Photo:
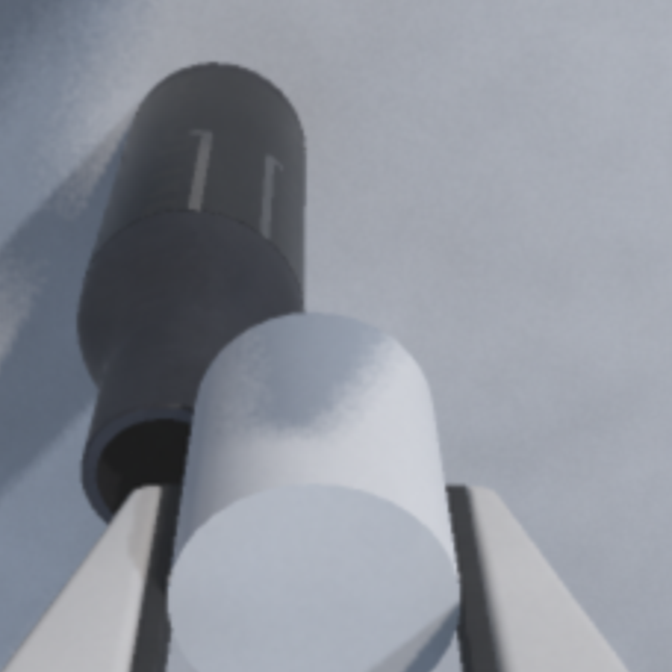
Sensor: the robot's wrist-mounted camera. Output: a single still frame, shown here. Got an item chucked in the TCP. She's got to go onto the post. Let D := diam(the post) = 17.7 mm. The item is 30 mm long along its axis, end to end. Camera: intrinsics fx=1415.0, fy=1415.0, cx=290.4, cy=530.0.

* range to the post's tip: 14.4 cm
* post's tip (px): (167, 480)
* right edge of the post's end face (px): (253, 487)
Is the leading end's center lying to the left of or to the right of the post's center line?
right
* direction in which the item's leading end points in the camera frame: [0.01, -0.55, 0.83]
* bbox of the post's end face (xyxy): [80, 404, 253, 550]
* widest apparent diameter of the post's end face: 174 px
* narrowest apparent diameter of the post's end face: 144 px
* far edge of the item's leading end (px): (302, 519)
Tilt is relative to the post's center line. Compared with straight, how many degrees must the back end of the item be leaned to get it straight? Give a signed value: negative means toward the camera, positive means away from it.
+1.8°
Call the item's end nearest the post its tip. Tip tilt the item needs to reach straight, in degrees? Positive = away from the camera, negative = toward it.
-1.8°
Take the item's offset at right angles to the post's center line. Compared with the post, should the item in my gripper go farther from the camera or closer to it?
It should go farther from the camera.
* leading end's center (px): (314, 420)
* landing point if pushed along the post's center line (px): (314, 410)
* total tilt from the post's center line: 1.8°
